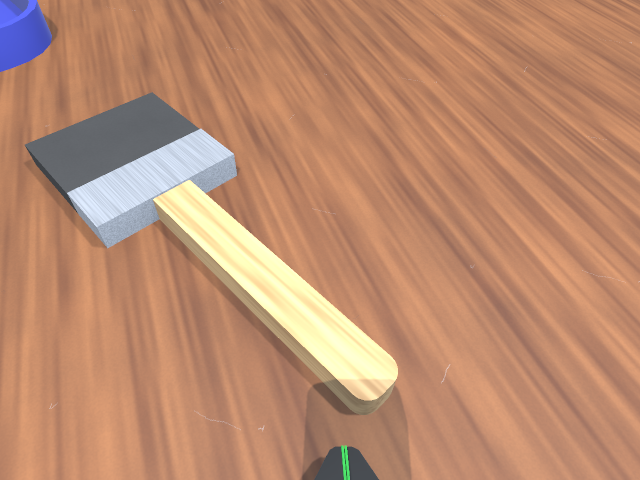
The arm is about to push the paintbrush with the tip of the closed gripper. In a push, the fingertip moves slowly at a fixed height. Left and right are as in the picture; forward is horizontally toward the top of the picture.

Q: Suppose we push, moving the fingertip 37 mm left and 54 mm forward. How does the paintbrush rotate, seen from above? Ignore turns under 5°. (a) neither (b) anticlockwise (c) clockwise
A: a

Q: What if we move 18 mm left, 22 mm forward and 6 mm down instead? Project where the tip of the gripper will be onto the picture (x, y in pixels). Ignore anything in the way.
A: [285, 385]

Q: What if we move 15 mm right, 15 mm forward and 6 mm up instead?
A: [393, 393]

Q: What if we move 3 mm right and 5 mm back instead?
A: [354, 469]

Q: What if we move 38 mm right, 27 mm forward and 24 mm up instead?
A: [478, 326]
